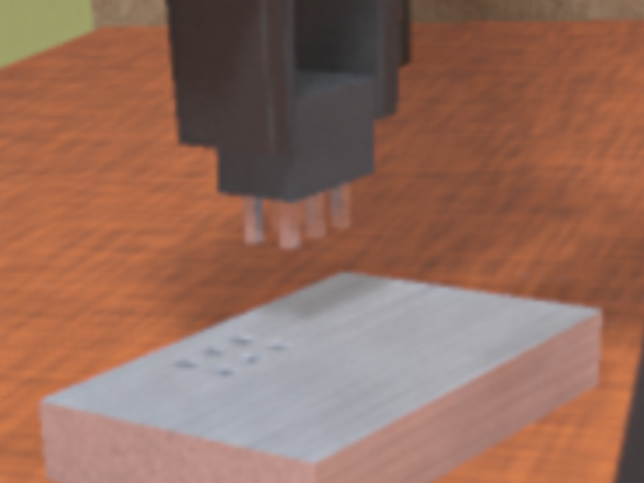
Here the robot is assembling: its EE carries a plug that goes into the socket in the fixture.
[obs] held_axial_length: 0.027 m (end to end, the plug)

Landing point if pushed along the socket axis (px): [300, 325]
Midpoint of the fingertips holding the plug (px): [289, 128]
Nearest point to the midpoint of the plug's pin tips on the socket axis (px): [229, 260]
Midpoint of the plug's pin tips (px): [297, 233]
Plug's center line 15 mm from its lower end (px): [296, 151]

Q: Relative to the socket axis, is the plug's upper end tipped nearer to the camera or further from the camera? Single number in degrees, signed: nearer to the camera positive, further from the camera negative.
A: 0

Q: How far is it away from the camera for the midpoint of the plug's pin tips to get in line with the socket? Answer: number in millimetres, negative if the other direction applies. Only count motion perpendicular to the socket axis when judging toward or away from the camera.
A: -16
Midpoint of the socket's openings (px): [232, 354]
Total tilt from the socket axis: 0 degrees
